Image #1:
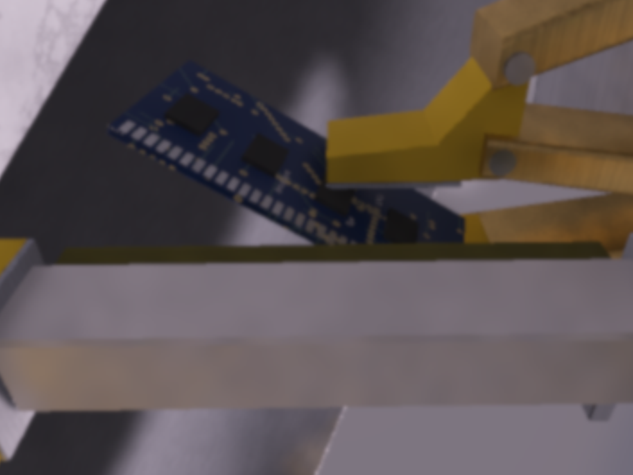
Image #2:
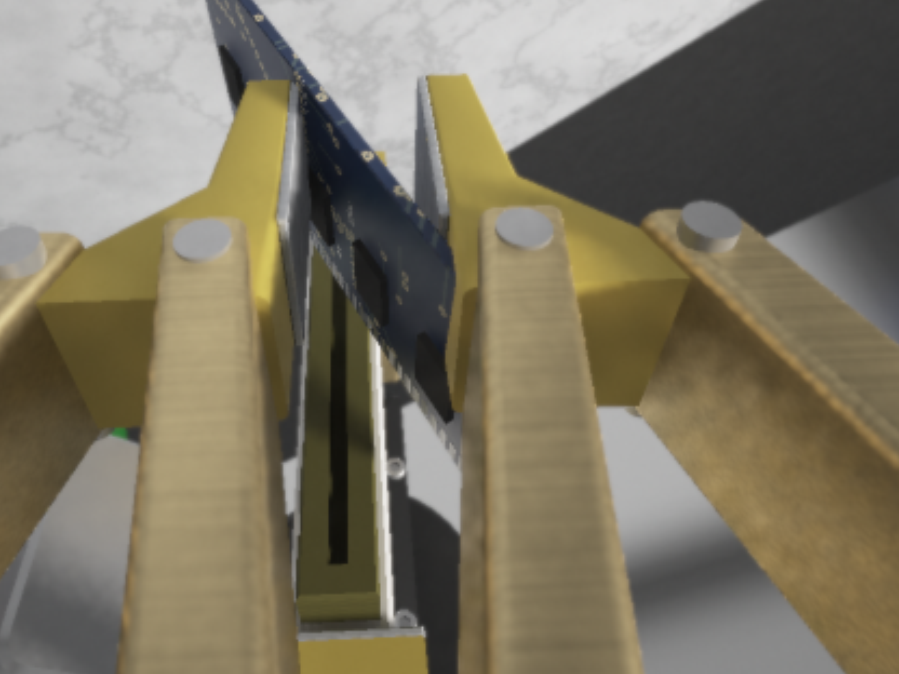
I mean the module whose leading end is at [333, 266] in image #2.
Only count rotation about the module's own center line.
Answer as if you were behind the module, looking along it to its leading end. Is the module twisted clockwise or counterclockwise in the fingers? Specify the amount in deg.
28° counterclockwise
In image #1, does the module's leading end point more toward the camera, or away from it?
Toward
